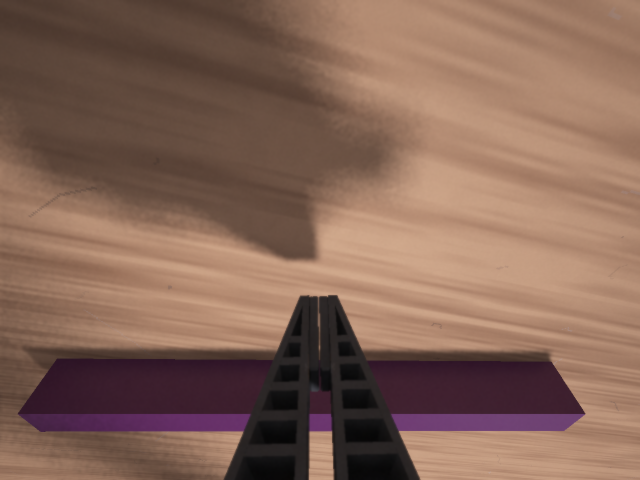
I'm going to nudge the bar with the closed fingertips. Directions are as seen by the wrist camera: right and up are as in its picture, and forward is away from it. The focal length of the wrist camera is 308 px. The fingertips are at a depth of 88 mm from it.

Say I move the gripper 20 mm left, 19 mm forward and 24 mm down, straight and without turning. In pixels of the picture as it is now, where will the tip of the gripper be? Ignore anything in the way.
[261, 366]

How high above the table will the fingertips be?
17 mm

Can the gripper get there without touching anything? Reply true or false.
true

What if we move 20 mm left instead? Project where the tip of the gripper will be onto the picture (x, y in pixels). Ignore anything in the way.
[249, 307]

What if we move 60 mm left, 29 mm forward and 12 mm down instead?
[161, 322]
